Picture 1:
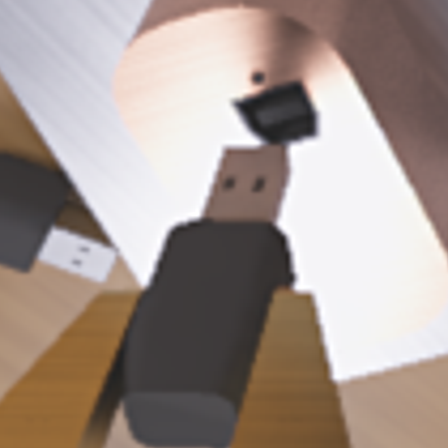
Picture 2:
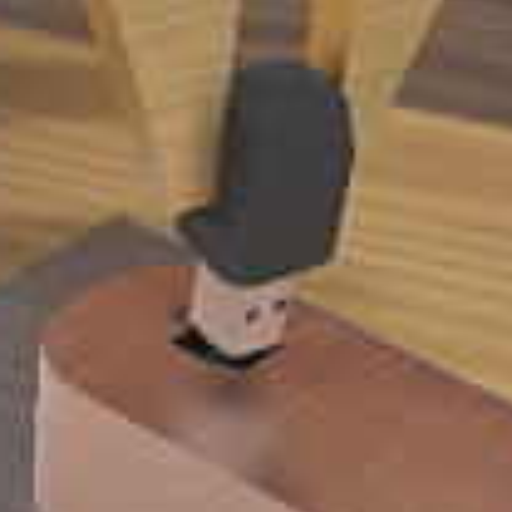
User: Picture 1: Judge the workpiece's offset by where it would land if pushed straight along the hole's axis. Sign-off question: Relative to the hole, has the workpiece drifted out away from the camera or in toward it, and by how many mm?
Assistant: Out away from the camera, 3.9 mm

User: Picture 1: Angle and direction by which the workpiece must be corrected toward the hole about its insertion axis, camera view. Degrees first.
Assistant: 19° counterclockwise

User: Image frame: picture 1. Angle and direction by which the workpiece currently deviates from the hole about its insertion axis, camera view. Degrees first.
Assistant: 19° clockwise

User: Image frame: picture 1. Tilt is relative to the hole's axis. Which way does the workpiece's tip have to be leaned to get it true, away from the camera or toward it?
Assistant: Away

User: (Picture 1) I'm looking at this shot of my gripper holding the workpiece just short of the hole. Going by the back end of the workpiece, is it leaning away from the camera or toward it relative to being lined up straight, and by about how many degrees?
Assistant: Away from the camera, 7°

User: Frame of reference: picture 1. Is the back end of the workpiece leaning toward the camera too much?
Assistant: No
